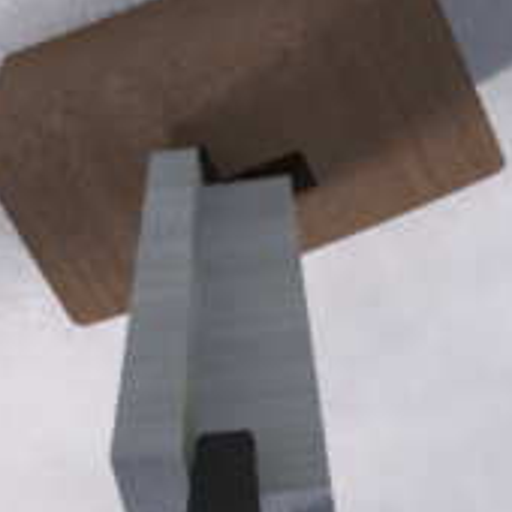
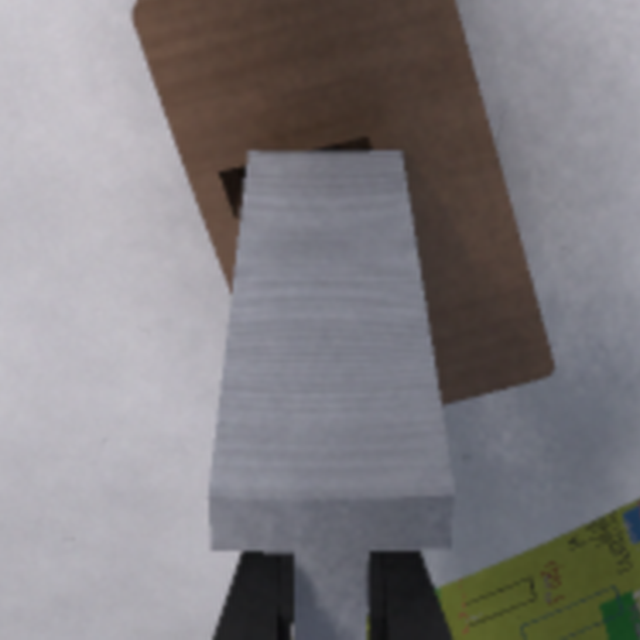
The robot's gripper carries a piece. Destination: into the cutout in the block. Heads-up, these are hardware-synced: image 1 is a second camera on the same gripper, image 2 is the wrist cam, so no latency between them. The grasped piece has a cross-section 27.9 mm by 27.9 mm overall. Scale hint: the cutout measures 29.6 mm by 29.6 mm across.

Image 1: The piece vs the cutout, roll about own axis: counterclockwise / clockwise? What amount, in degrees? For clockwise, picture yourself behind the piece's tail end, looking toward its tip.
Clockwise, 15.7°
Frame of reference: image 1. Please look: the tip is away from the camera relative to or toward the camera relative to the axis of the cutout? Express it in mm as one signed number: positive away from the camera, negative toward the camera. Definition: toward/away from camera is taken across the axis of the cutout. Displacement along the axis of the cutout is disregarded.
-1.6
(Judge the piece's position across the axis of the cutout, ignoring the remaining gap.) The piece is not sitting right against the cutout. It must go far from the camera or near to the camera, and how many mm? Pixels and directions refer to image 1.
Far from the camera, by 1.6 mm.
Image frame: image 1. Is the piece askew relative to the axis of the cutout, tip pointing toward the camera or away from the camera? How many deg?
0.0°
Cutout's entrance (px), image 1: (247, 191)
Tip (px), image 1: (226, 201)
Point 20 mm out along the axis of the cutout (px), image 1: (249, 238)
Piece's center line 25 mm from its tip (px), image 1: (227, 262)
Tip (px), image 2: (325, 215)
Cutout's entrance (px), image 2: (313, 217)
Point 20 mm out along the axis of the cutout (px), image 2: (313, 270)
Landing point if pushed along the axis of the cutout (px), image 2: (324, 199)
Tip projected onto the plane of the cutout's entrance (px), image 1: (226, 186)
